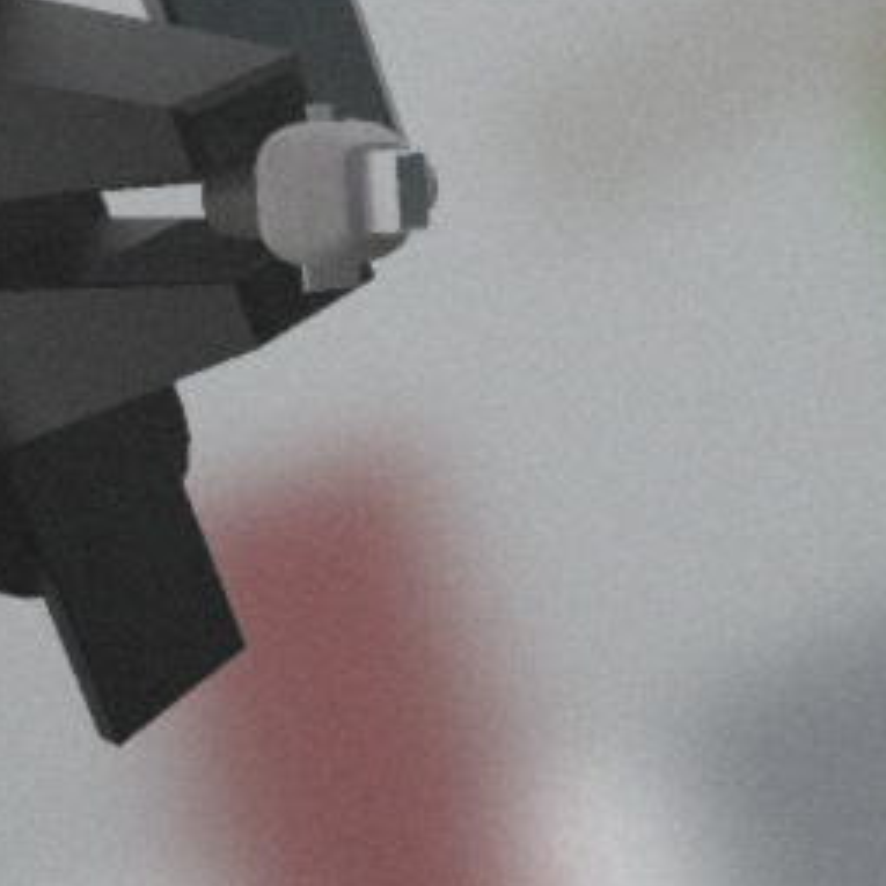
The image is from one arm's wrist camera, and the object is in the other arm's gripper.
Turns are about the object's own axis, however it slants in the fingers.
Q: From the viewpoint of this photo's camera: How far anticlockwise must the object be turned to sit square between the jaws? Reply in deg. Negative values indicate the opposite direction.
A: 19
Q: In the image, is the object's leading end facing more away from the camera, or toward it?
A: Toward
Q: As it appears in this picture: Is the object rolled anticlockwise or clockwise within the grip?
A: Clockwise
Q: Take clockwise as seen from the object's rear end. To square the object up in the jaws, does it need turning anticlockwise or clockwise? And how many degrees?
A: 19° clockwise
